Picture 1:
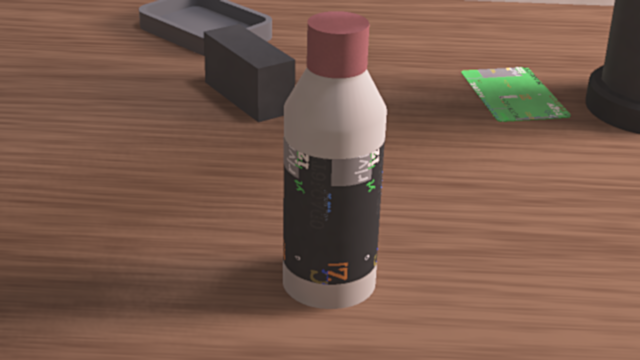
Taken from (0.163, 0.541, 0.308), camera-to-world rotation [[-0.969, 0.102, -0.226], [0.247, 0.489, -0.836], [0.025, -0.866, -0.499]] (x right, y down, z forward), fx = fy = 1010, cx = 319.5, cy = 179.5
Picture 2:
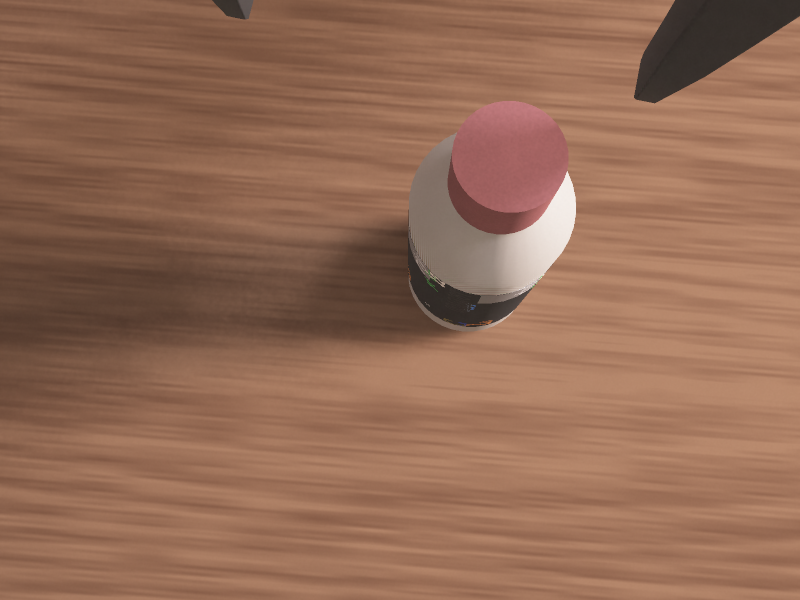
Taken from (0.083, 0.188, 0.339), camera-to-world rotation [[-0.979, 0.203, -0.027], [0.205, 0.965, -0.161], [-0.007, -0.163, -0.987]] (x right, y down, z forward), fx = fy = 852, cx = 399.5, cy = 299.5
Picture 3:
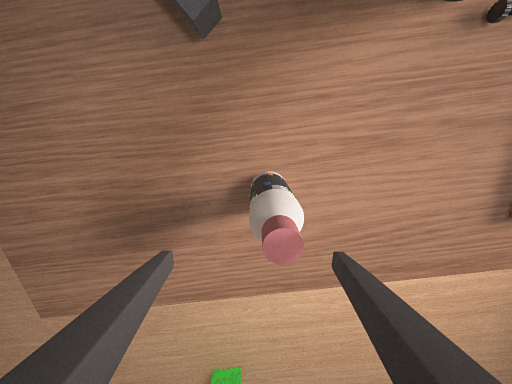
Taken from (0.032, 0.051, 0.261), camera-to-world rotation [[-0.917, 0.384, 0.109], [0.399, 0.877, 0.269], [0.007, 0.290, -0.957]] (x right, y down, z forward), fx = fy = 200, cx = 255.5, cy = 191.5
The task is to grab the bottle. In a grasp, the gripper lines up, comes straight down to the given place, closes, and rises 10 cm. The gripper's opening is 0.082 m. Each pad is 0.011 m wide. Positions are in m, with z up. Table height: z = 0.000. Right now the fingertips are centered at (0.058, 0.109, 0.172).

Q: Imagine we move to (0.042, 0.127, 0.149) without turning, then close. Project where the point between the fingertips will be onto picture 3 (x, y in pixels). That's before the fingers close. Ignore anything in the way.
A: (288, 250)

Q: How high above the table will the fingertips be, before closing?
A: 0.149 m

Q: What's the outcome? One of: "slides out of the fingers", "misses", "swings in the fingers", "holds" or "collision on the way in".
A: misses
